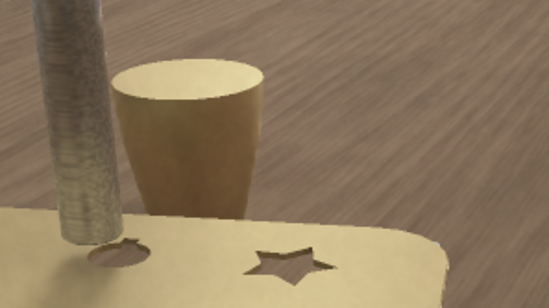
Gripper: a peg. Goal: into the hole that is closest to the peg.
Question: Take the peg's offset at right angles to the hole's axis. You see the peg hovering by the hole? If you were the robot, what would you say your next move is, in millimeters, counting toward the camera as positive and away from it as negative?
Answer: +2.0 mm
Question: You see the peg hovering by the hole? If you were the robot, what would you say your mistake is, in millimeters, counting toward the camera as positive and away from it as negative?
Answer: -2.0 mm
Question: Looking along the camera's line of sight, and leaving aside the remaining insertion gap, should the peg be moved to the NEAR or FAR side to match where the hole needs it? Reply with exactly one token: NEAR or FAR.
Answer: NEAR
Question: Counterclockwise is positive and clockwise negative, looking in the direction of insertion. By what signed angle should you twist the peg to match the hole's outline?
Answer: +7°
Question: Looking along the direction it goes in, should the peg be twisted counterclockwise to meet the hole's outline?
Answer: Yes.
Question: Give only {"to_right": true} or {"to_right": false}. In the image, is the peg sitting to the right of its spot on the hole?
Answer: {"to_right": false}
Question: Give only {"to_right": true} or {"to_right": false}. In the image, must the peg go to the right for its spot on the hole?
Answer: {"to_right": true}
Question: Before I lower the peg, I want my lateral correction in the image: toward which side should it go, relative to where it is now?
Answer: The right.
